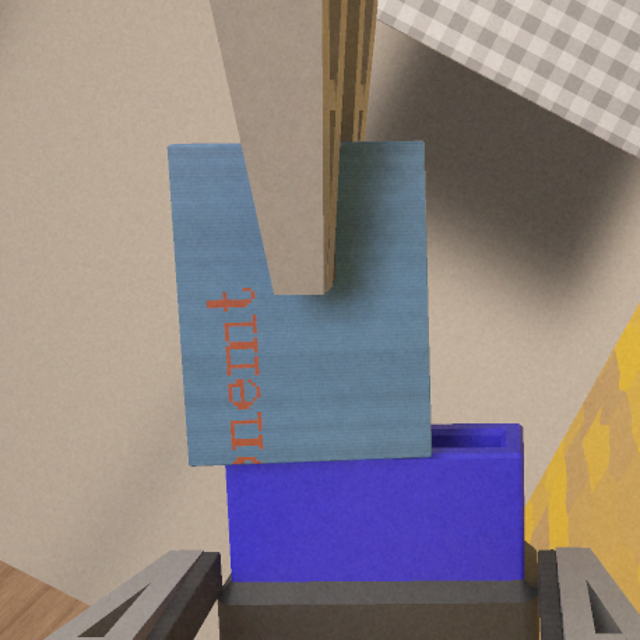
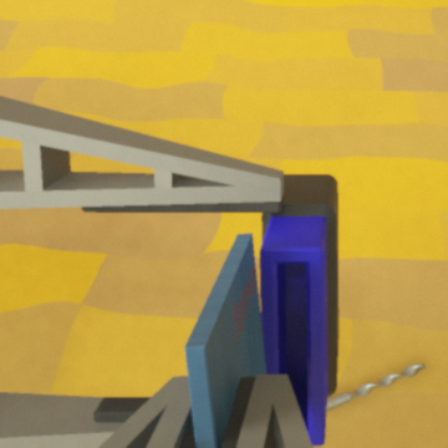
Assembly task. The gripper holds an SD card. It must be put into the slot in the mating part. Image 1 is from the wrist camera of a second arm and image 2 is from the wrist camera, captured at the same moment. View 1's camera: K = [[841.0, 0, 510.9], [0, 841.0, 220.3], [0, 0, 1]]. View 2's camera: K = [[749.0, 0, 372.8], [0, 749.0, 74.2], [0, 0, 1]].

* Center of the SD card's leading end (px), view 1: (313,458)
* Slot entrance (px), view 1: (380,438)
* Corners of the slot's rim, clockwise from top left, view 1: (265,431), (501,430), (500,445), (253,447)
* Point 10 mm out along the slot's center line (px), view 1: (377,348)
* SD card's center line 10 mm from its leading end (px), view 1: (308,363)
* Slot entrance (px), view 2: (292,350)
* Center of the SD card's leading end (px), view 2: (253,312)
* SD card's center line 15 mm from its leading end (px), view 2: (235,368)
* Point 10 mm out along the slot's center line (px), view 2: (286,389)
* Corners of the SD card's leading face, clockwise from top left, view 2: (237,233), (252,232), (268,389), (254,390)
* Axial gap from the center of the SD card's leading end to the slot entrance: 0 mm
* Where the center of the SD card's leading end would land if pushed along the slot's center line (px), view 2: (253,312)
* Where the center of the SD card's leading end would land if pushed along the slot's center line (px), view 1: (313,459)
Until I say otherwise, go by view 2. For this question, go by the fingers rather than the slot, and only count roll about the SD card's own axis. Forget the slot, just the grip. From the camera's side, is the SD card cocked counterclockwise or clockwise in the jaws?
counterclockwise
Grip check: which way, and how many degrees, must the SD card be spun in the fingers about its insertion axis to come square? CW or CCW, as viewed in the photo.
CW 4°
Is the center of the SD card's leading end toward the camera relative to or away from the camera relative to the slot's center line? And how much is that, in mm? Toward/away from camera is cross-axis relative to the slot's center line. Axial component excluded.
5 mm toward
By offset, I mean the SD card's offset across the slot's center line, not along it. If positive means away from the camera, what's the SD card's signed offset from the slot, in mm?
-5 mm
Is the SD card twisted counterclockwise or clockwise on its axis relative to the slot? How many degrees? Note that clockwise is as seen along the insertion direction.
4° counterclockwise
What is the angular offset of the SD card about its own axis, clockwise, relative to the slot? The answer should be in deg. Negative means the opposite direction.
-4
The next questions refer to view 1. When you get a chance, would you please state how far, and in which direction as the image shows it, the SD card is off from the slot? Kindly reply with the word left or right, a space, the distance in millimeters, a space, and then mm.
left 7 mm
